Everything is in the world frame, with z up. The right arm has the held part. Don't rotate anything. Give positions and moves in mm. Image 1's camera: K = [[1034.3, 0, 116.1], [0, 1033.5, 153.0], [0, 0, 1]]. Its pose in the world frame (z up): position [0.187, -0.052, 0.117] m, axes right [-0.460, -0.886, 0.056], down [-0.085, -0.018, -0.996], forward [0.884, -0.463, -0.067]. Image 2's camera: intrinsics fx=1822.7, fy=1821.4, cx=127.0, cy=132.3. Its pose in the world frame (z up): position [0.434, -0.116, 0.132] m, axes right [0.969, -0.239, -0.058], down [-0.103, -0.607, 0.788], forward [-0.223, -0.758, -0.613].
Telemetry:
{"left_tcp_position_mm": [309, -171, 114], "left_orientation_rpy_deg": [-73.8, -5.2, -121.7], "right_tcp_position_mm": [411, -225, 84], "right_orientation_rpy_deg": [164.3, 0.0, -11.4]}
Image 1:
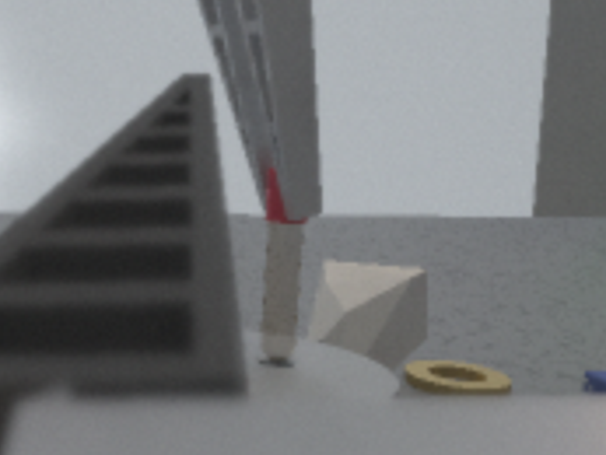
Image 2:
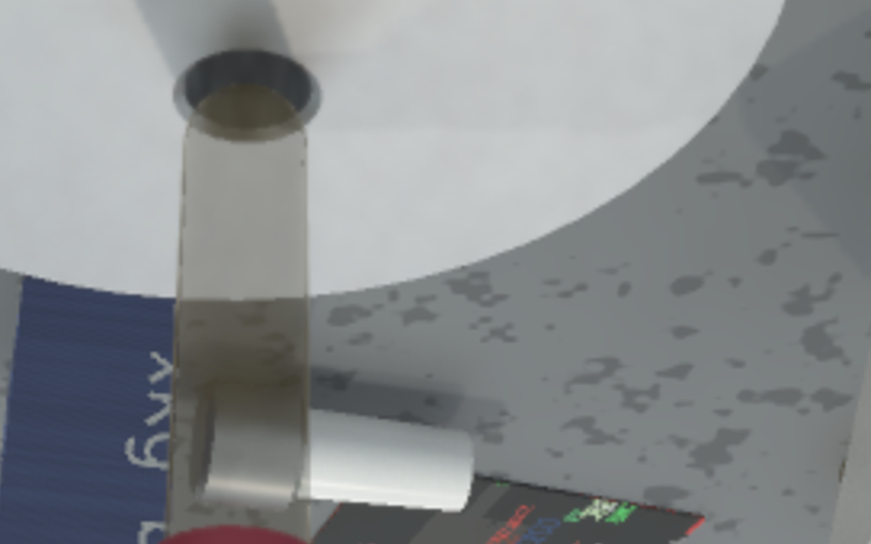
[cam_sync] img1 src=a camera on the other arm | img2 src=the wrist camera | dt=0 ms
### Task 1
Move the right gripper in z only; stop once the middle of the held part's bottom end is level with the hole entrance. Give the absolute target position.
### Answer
[411, -225, 84]
